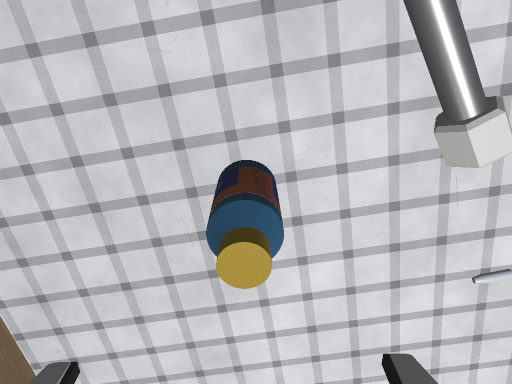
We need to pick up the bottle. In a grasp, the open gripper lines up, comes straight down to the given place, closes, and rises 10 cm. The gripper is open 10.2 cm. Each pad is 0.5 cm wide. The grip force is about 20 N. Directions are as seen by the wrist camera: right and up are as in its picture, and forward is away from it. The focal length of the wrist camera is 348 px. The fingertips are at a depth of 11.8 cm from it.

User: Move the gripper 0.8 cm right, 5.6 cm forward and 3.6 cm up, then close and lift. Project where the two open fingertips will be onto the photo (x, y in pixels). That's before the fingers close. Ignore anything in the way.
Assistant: [152, 237] and [357, 232]

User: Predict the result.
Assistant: A finger catches its edge, and pushes it aside.
